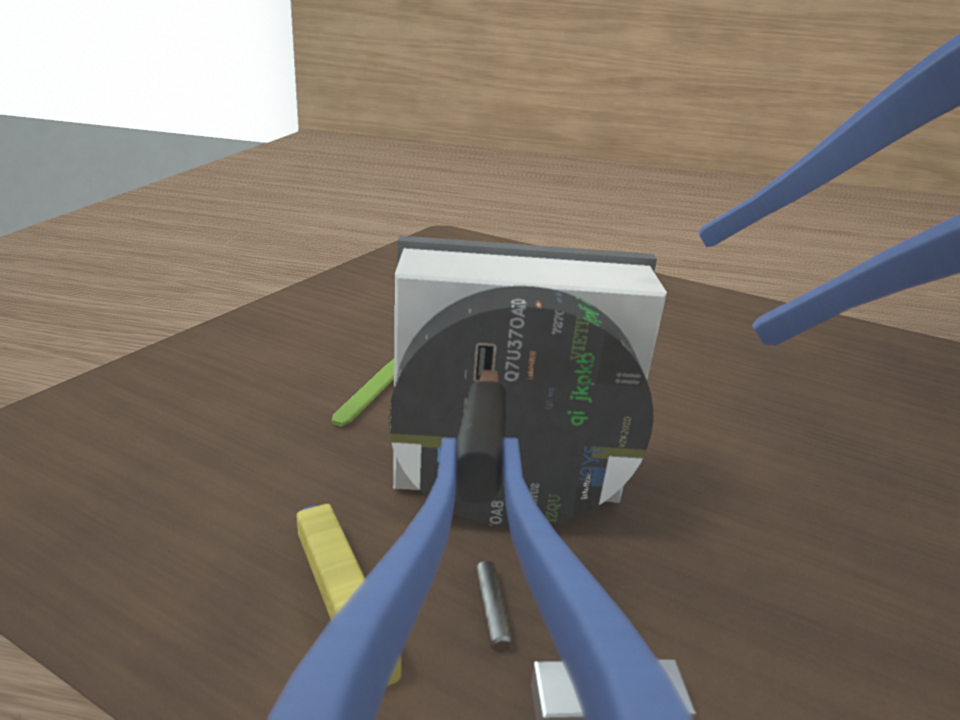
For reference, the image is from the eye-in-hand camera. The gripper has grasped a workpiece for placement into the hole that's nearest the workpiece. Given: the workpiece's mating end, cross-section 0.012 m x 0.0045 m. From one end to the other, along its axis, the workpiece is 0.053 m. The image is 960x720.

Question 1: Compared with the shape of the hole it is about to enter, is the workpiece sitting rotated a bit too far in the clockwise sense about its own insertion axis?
No
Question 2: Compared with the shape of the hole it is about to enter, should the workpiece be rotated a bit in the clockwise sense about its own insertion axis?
Yes
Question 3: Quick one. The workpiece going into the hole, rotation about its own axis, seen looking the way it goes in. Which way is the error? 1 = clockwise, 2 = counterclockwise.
2
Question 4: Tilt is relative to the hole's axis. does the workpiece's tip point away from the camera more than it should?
yes
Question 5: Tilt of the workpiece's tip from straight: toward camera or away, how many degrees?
Away, 11°
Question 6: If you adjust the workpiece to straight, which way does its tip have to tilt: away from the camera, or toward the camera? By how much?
Toward the camera, 11 degrees
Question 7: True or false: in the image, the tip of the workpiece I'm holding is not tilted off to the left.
True
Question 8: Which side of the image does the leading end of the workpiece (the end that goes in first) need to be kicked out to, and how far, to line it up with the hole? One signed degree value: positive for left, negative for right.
3°
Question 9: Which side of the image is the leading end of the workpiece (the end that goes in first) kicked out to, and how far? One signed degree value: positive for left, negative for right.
-3°
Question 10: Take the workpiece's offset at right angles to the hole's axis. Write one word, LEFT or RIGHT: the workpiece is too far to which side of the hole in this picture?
RIGHT
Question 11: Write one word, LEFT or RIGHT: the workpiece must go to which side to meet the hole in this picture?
LEFT
